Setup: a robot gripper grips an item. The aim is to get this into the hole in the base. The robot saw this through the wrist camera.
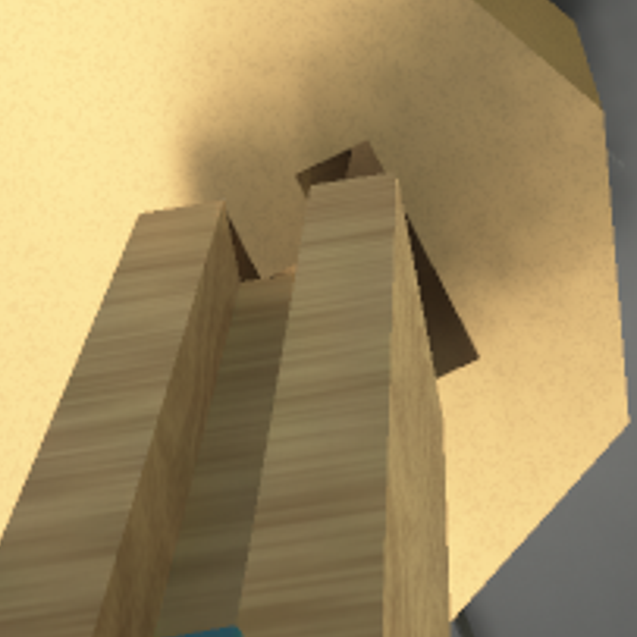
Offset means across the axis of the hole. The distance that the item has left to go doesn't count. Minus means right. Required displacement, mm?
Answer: -3 mm
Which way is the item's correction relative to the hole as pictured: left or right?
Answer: Right
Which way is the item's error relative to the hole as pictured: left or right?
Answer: Left
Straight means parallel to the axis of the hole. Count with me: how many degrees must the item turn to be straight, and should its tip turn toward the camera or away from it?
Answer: 3 degrees, away from the camera.
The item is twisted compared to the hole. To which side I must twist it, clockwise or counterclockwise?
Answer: Counterclockwise
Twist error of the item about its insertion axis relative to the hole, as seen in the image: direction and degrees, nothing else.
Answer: clockwise 17°
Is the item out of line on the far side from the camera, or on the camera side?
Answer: On the camera side, 5 mm.
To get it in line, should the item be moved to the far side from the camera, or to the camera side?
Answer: To the far side from the camera, 5 mm.
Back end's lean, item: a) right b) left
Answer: a
